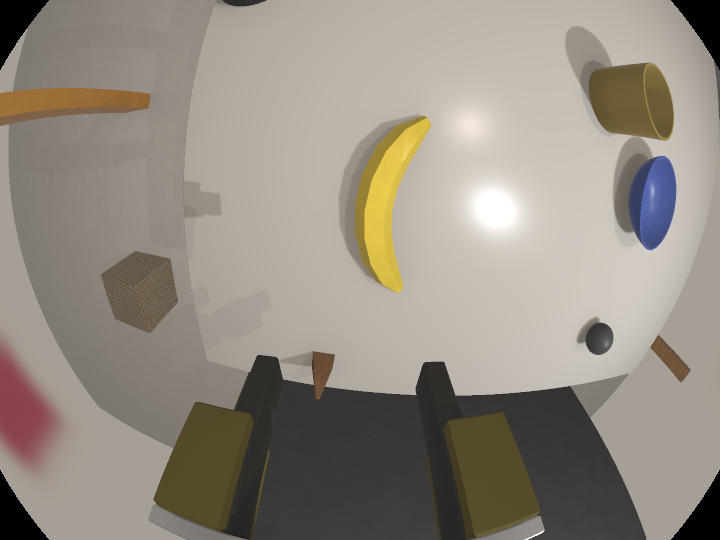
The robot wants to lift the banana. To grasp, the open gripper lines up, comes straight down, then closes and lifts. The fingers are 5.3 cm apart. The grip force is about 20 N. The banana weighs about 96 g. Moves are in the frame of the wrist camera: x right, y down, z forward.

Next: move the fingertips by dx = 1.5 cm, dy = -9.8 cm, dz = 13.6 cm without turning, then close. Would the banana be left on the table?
No

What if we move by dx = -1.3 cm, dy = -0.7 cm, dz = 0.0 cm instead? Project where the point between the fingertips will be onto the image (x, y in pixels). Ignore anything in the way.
[315, 359]

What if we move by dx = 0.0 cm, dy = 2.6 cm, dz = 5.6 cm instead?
[353, 377]
